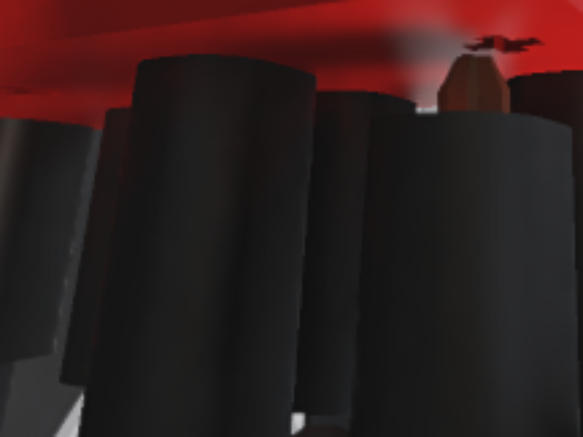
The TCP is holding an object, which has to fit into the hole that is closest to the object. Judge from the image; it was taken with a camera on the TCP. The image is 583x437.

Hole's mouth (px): (502, 44)
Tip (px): (474, 57)
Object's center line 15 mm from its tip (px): (471, 252)
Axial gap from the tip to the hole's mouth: 1 mm

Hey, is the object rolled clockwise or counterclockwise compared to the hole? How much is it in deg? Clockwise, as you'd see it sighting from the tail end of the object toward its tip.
2° counterclockwise

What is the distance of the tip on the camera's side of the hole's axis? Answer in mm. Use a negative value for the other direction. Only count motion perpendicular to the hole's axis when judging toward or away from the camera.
0

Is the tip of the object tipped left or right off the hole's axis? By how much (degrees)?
1° right

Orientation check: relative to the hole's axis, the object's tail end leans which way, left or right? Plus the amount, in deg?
1° left

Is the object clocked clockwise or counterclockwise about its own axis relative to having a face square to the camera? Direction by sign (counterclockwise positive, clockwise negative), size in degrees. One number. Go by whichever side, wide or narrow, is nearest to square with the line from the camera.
27
